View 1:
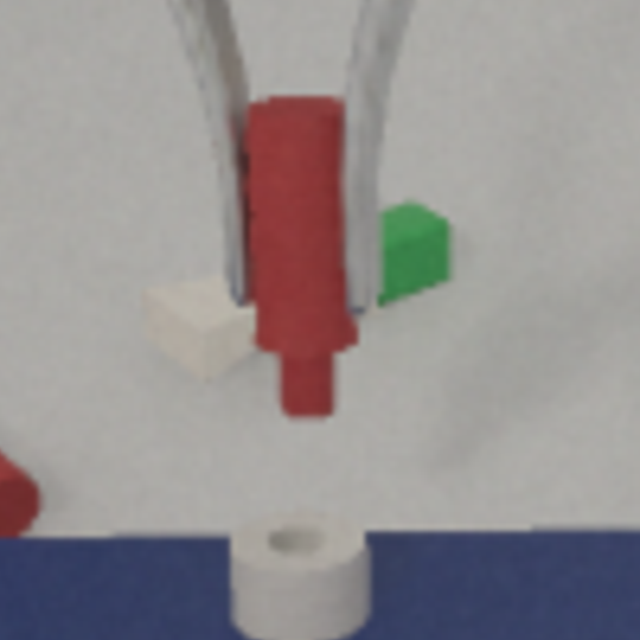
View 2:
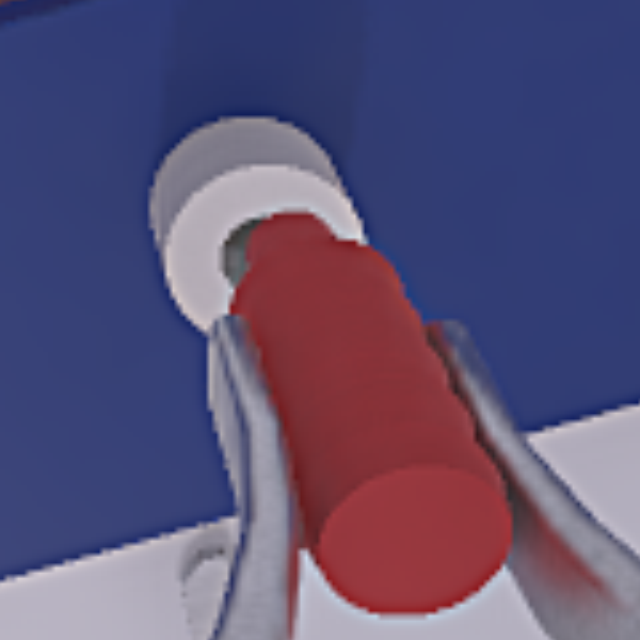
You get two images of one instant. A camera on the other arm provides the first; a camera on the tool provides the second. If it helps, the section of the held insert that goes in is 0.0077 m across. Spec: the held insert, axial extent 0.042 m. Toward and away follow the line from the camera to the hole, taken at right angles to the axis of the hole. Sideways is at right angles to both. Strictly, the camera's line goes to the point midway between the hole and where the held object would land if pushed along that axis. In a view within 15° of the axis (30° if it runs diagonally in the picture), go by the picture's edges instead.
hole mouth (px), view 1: [297, 540]
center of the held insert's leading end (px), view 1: [308, 409]
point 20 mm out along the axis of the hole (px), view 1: [291, 402]
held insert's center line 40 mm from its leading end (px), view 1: [299, 121]
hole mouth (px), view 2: [265, 257]
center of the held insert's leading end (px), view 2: [291, 249]
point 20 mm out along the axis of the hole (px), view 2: [306, 367]
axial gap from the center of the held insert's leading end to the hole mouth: 15.4 mm
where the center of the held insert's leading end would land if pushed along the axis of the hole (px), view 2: [259, 172]
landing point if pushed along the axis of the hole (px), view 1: [313, 512]

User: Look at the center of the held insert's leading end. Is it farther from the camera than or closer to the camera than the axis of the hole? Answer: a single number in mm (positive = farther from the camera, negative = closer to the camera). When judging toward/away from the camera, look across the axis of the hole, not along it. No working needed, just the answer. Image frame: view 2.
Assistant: -8.1

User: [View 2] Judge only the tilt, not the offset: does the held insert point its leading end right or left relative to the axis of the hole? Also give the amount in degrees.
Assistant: 0 deg
